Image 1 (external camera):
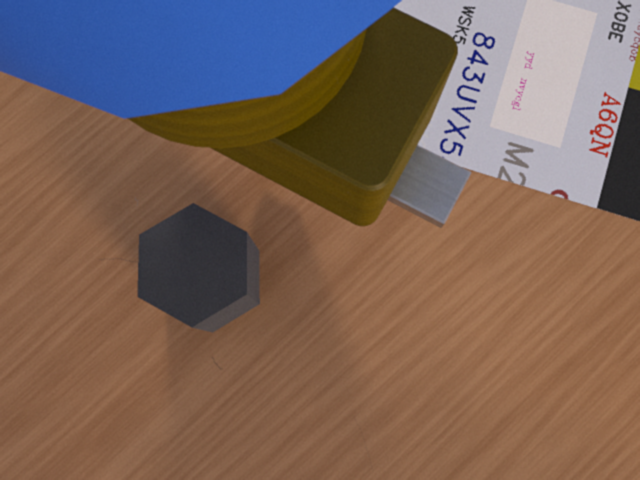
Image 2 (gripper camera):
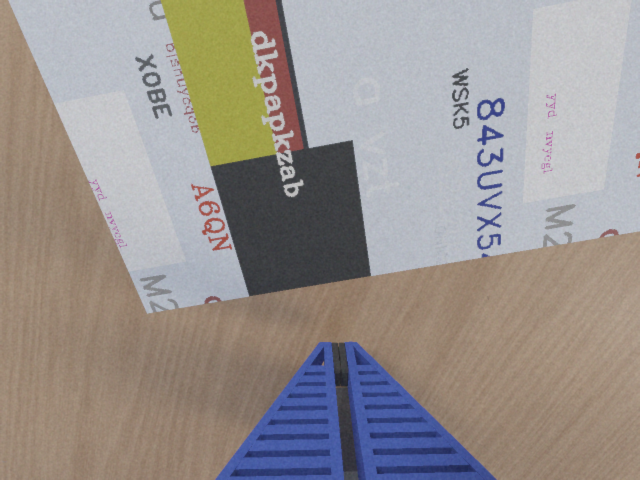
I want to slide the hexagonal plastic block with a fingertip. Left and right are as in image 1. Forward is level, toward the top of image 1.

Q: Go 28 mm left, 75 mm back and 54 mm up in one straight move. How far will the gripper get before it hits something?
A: About 30 mm
